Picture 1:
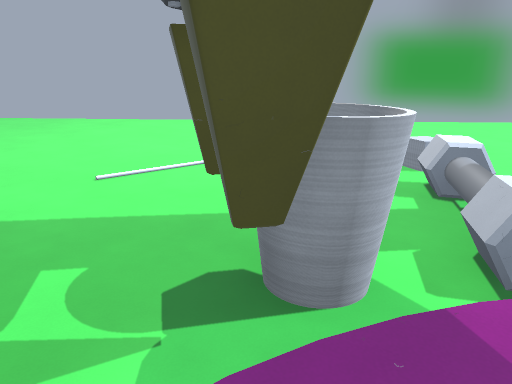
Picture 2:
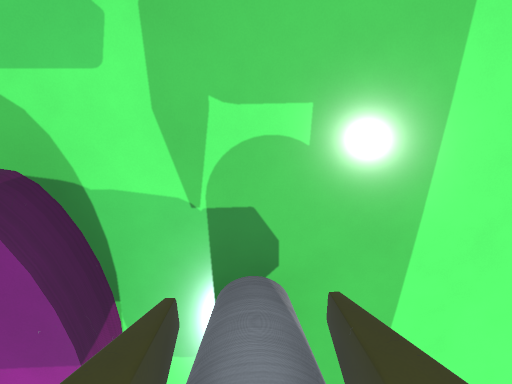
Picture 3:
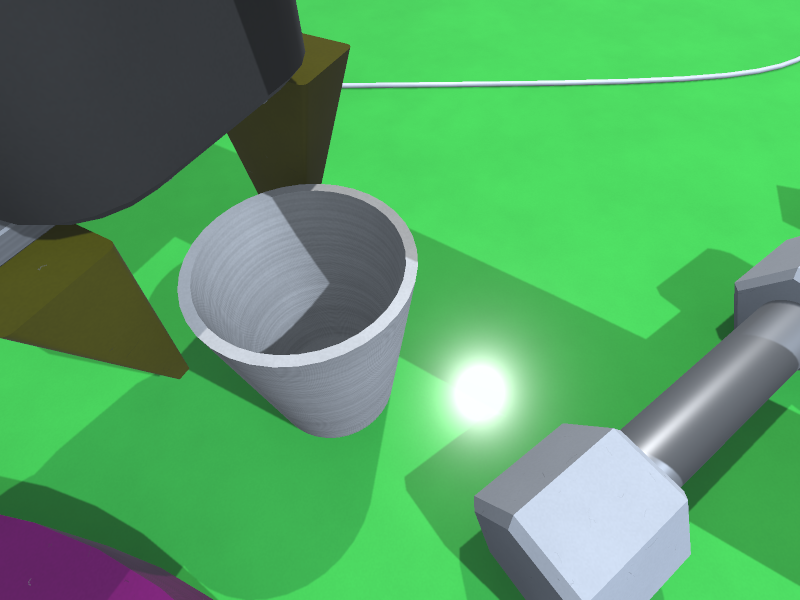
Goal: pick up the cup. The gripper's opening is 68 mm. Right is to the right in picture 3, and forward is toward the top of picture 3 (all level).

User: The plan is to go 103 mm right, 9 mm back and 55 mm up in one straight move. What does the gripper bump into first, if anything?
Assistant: The cup
